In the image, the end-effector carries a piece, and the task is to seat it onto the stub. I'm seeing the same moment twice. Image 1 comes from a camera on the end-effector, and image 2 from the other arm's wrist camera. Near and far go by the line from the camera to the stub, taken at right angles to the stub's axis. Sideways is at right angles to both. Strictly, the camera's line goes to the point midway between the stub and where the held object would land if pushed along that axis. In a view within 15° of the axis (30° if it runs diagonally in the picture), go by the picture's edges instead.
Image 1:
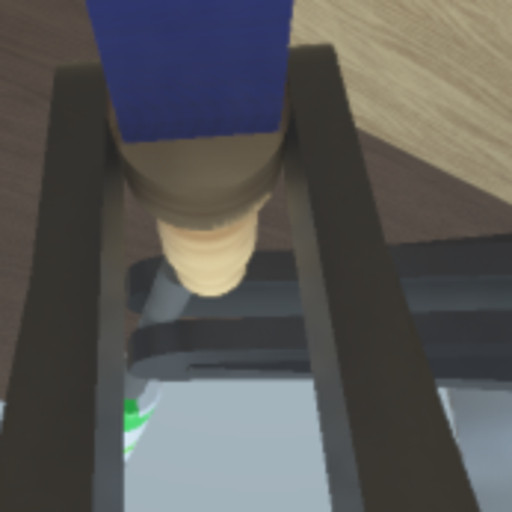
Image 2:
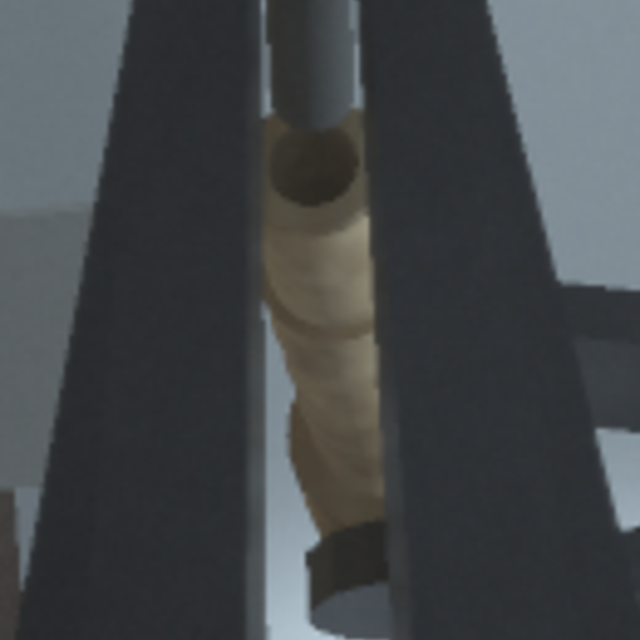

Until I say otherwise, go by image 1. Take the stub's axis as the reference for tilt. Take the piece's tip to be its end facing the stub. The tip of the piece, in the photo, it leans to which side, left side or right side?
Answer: right

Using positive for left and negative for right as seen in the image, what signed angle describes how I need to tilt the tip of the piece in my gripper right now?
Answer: 7°

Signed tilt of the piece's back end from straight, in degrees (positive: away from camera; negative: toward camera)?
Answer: -10°

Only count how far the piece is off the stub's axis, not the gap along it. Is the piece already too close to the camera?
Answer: No

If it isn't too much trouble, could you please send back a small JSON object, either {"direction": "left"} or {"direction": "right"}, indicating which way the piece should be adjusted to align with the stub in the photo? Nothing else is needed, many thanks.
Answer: {"direction": "left"}
